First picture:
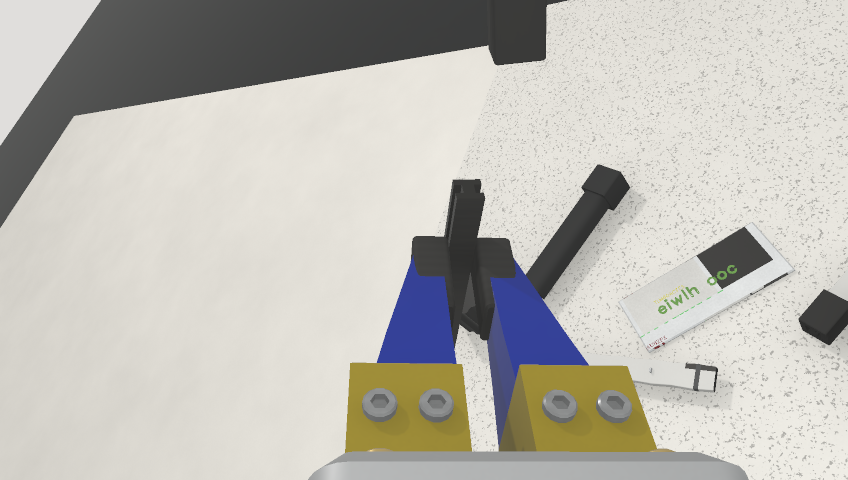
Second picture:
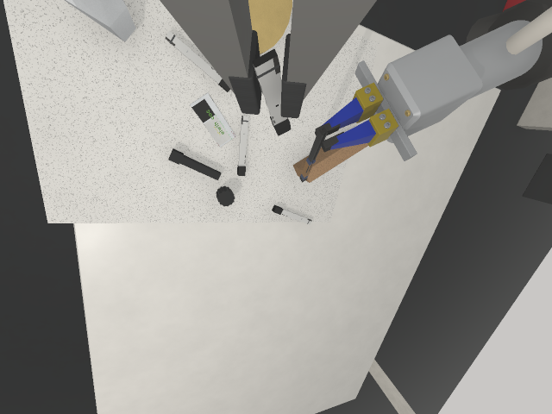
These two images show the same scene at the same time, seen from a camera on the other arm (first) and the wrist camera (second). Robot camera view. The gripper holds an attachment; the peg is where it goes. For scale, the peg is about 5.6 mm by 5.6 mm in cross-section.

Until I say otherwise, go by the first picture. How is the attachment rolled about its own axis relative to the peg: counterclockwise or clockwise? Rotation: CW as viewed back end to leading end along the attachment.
clockwise

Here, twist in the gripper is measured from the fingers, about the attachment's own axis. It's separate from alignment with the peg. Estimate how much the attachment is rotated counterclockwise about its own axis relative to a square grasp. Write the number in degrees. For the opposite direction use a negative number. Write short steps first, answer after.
Across its leading end, its midline runs from (491, 57) to (541, 51)
Square in the fingers, that would run from (493, 52) to (540, 56)
So it's rolled about 31° counterclockwise
Answer: 31

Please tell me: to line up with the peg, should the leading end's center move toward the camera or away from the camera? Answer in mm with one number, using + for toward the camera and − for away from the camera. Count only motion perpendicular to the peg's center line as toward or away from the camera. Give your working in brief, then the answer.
The first picture: leading end at (516, 54), peg at (468, 188)
The second picture: leading end at (281, 126), peg at (323, 131)
Let g be the gap along the axis, d the offset away from the first picture's camera, and s the offset to the right in the first picture
s ≈ 4.4 mm
In the first picture it looks 30.6 mm out along the axis: 0.76 g + 0.65 d - 0.01 s = 30.6
In the second picture it looks -7.6 mm out along the axis: 0.51 g - 0.49 d + 0.71 s = -7.6
Solving: g = 11.4 mm, d = 33.8 mm
Answer: 33.8

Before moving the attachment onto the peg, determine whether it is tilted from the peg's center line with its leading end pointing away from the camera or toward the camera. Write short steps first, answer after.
If it were straight, the attachment would be seen about 61° from end-on
It's seen about 70° from end-on
Its back end leans 70 - 61 = 9° away from the camera, so its leading end points toward the camera
Answer: toward

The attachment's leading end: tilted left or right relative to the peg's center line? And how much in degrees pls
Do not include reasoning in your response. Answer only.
12° right

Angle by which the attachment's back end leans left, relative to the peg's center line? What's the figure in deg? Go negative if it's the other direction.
12
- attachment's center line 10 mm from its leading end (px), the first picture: (515, 8)
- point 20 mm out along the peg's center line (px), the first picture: (483, 103)
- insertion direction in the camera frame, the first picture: [-0.08, 0.69, 0.72]
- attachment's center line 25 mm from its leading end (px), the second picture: (278, 114)
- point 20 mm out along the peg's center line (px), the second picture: (329, 117)
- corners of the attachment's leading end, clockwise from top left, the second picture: (271, 123), (285, 116), (291, 129), (278, 136)
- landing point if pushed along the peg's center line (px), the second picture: (281, 133)
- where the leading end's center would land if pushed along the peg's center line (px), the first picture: (507, 98)
